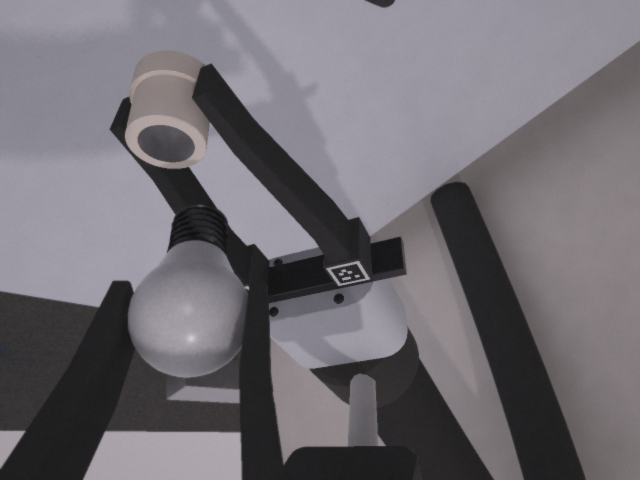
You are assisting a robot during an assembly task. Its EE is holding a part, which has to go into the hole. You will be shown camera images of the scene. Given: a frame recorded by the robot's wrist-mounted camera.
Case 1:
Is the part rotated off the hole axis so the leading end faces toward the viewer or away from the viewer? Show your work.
If it were straight, the part would be seen about 58° from end-on
It's seen about 40° from end-on
Its back end leans 58 - 40 = 18° toward the viewer, so its leading end points away from the viewer
Answer: away
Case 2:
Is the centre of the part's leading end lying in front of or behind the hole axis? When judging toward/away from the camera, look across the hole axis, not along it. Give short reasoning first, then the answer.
Leading end at (201, 224), hole at (166, 144)
Gap along the axis ≈ 26.4 mm
Pushed straight in, it lands at (208, 156)
Its miss has a component of 4.9 px away from the viewer
Scale that way ≈ 2.0 px/mm
Offset = 4.9 / 2.0 = 2.4 mm
Answer: behind
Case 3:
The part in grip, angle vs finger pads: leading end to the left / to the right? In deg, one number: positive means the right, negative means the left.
-6
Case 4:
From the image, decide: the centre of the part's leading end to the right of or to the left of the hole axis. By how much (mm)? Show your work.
Leading end at (201, 224), hole at (166, 144)
Gap along the axis ≈ 26.4 mm
Pushed straight in, it lands at (208, 156)
Its miss has a component of 43.0 px to the right
Scale that way ≈ 3.21 px/mm
Offset = 43.0 / 3.21 = 13.4 mm
Answer: 13.4 mm right
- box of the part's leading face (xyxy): [174, 204, 226, 242]
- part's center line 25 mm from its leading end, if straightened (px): (192, 300)
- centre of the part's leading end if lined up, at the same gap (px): (155, 213)
